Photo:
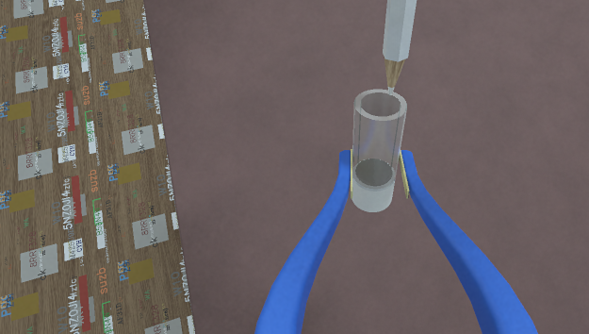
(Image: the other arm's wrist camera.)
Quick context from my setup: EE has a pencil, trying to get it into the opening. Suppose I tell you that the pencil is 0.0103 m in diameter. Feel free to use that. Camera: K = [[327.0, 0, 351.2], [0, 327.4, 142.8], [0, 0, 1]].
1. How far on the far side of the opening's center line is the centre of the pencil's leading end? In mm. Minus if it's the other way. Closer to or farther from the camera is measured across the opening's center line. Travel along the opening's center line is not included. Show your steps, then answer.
Leading end at (390, 94), opening at (380, 103)
Gap along the axis ≈ 2.1 mm
Pushed straight in, it lands at (389, 98)
Its miss has a component of 6.1 px away from the camera
Scale that way ≈ 1.37 px/mm
Offset = 6.1 / 1.37 = 4.5 mm
So: +4.5
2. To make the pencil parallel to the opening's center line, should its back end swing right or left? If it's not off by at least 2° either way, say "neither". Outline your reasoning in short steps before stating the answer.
Leading end at (390, 94)
30 mm back along its center line: (398, 26)
If it were straight, that would be at (398, 25)
The difference has a component of 0.2 px right
At about 2.77 px/mm, that's 0.2 / 2.77 = 0.1 mm
Its back end leans asin(0.1 / 30) = 0° that way
So: neither
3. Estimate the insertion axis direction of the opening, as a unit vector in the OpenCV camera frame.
[-0.02, 0.73, 0.68]
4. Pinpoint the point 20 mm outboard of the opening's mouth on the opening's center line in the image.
(384, 61)
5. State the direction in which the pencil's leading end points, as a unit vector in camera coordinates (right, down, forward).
[-0.02, 0.73, 0.68]
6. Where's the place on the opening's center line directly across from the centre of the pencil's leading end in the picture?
(380, 99)
